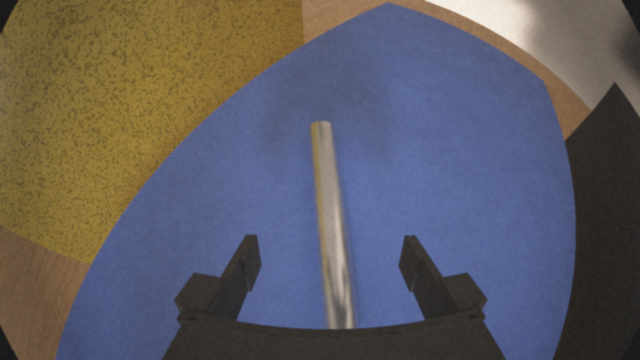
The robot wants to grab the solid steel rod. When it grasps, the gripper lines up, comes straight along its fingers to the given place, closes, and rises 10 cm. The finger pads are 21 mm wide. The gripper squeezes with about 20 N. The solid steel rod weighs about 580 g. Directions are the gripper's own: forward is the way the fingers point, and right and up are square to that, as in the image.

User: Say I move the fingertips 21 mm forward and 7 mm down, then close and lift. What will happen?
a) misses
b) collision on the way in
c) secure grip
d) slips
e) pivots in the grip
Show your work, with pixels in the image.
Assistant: Open fingertips: (269, 241) and (389, 241)
Their height above the table: 29 mm
Way in: clear.
The fingers overlap it by 2 mm from their tips.
They meet a corner or a slope.
That's too steep for friction to hold.
Answer: d
